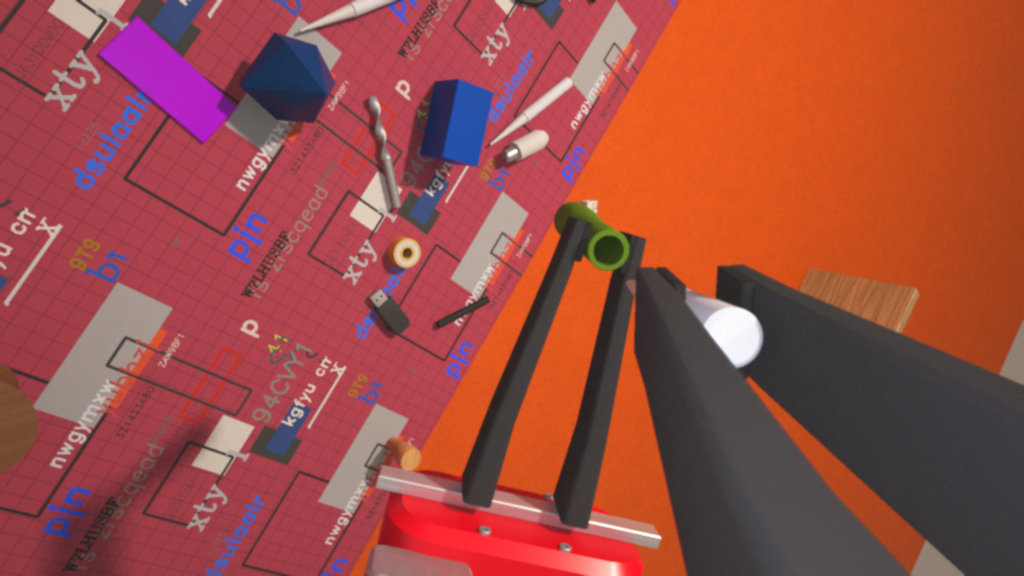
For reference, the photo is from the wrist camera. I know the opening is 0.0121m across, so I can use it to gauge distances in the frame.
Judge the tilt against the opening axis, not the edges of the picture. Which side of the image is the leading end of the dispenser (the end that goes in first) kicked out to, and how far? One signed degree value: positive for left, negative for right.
-5°

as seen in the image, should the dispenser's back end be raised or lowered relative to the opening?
it should be lowered.

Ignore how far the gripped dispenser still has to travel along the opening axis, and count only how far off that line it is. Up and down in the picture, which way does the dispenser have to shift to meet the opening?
Up

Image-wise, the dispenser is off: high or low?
Low

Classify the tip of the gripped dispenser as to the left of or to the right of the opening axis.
right

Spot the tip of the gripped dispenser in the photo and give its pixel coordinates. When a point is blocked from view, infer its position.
(628, 283)

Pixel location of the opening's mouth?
(608, 250)

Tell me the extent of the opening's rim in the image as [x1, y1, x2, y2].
[593, 235, 623, 265]

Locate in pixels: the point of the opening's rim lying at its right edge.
(623, 250)

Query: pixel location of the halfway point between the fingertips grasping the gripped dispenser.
(689, 310)

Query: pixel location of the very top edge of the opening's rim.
(609, 235)

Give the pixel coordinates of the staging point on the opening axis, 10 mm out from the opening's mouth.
(614, 255)

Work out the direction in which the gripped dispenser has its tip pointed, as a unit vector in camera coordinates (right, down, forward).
[0.02, -0.09, 1.00]

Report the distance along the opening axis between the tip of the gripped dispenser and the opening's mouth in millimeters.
29.1 mm

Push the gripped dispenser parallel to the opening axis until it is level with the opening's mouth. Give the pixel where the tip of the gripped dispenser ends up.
(610, 266)

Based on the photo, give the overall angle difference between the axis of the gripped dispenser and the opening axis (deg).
10°
